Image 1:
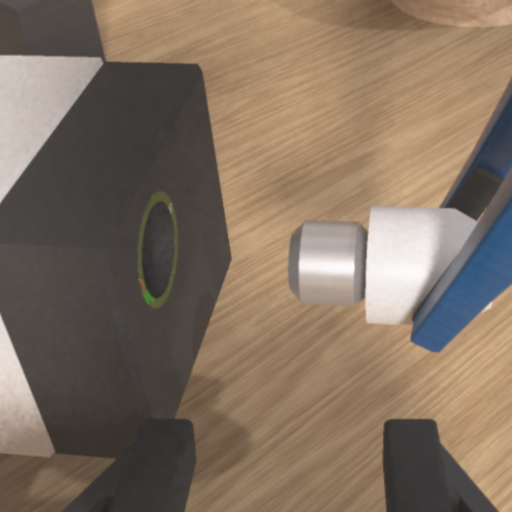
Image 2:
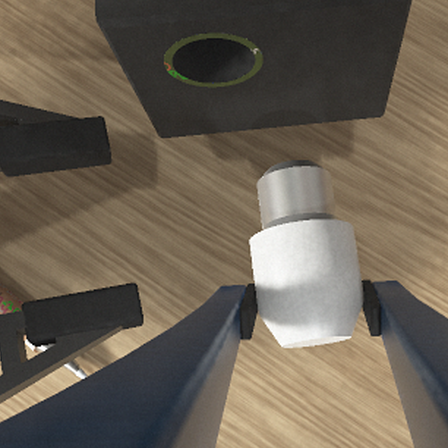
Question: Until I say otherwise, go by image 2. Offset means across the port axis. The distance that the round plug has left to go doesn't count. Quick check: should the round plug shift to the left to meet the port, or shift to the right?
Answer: It should shift to the left.
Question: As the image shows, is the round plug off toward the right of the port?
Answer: Yes
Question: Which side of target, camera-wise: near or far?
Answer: Far.
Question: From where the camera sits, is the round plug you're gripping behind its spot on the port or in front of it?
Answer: Behind
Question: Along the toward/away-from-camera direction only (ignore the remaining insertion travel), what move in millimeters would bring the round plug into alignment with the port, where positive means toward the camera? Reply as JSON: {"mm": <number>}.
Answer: {"mm": 11.2}
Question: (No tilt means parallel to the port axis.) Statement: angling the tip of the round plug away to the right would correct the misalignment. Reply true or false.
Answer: true
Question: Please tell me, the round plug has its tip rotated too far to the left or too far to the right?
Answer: Too far to the left.
